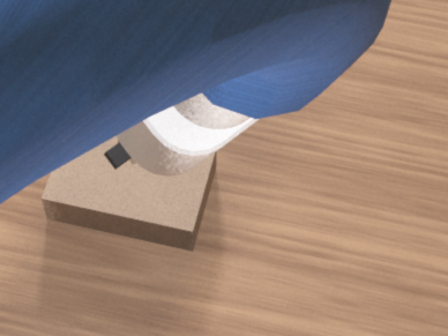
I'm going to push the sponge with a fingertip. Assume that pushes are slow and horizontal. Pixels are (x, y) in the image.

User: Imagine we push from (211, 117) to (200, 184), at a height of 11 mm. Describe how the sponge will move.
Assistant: It slides, and turns clockwise by about 25° (seen from above).
